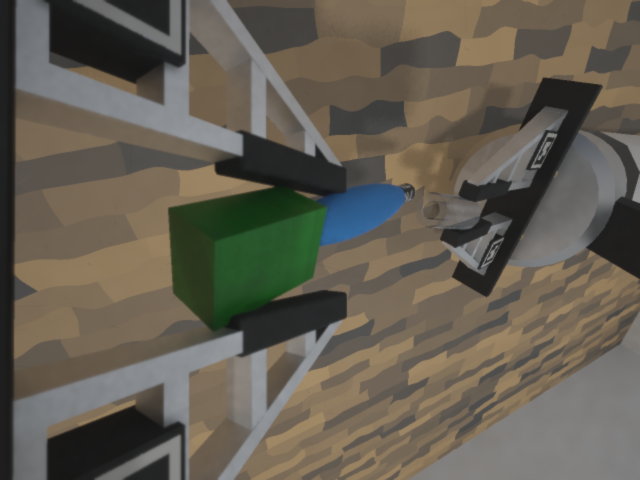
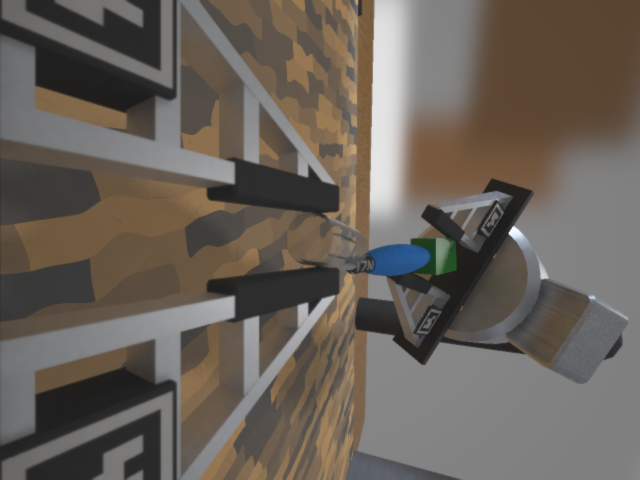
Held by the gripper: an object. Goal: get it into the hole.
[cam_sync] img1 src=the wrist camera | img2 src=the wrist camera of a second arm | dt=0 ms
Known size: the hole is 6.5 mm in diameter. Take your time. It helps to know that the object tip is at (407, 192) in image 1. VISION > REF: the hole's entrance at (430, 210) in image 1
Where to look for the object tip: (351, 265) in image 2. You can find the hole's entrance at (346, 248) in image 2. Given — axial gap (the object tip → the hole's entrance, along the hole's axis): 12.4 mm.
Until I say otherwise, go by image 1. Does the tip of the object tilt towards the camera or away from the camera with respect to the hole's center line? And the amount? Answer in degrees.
away, 14°

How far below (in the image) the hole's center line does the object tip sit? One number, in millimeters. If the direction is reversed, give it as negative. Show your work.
Tip at (407, 192), hole at (430, 210)
Gap along the axis ≈ 12.4 mm
Pushed straight in, it lands at (428, 195)
Its miss has a component of 14.1 px up in the image
Scale that way ≈ 2.86 px/mm
Offset = 14.1 / 2.86 = 4.9 mm
=> -4.9

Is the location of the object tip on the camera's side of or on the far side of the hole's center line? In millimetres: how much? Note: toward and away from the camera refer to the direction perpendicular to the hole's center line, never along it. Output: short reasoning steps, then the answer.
Image 1: tip at (407, 192), hole at (430, 210)
Image 2: tip at (351, 265), hole at (346, 248)
Let g be the gap along the axis, d the offset away from image 1's camera, and s the offset downward in image 1
s ≈ -4.9 mm
In image 1 it looks 8.2 mm out along the axis: 0.55 g + 0.84 d + 0.03 s = 8.2
In image 2 it looks 2.9 mm out along the axis: 0.38 g - 0.92 d + 0.03 s = 2.9
Solving: g = 12.4 mm, d = 1.8 mm
=> far side, 1.8 mm
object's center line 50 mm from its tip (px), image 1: (307, 228)
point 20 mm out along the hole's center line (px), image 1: (394, 206)
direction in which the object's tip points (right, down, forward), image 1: [0.63, -0.27, 0.73]
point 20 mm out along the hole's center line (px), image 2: (367, 255)
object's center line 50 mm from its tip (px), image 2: (419, 256)
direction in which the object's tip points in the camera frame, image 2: [-0.69, 0.02, -0.72]
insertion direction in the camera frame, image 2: [-0.44, -0.13, -0.89]
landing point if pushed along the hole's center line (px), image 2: (336, 262)

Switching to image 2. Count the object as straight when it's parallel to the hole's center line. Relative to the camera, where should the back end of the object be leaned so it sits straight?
Away from the camera

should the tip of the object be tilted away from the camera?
no
